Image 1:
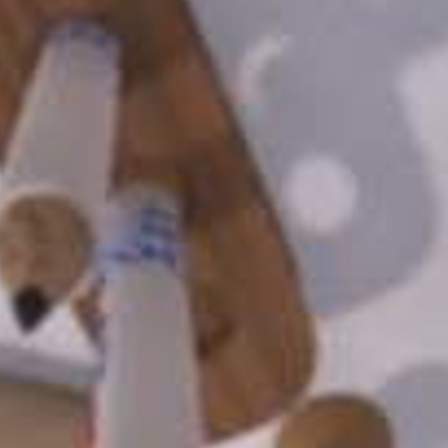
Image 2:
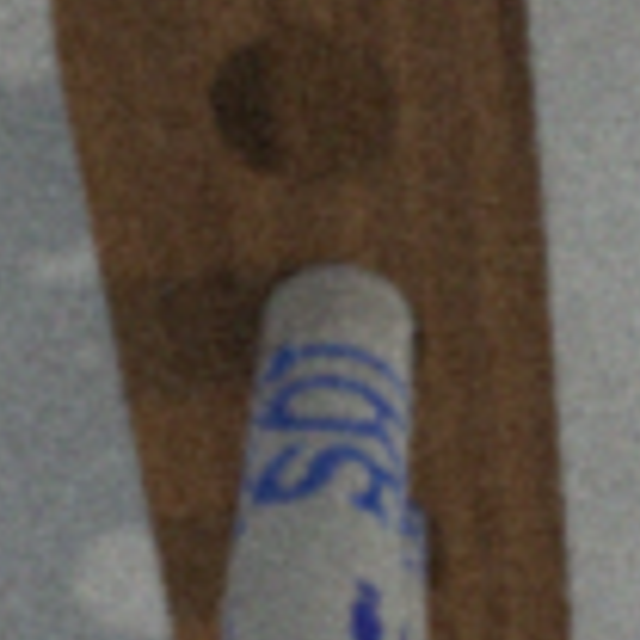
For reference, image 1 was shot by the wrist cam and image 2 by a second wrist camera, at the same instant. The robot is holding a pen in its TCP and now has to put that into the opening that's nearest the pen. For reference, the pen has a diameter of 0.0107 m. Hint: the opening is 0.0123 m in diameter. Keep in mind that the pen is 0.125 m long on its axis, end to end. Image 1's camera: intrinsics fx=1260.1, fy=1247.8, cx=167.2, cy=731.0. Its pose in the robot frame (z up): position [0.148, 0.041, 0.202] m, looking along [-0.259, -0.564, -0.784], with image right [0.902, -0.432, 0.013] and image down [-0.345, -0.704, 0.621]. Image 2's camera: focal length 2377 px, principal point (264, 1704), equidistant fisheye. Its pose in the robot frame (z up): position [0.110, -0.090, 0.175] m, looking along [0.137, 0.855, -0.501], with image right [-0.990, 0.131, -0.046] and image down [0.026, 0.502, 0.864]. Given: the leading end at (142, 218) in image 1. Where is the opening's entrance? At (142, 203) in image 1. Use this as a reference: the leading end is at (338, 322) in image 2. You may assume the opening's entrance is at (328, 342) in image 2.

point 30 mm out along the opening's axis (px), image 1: (141, 271)
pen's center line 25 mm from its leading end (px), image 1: (144, 275)
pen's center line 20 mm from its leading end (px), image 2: (327, 448)
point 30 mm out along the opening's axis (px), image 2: (315, 545)
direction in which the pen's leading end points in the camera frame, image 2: [0.06, -0.86, 0.50]
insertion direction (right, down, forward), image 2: [0.05, -0.86, 0.50]
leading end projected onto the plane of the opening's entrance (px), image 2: (338, 320)
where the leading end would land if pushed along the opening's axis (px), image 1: (142, 218)
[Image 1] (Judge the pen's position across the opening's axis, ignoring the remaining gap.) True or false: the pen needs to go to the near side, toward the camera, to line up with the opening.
True
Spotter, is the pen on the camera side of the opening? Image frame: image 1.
No
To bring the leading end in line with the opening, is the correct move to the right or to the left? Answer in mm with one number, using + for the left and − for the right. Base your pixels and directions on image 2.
+0.7
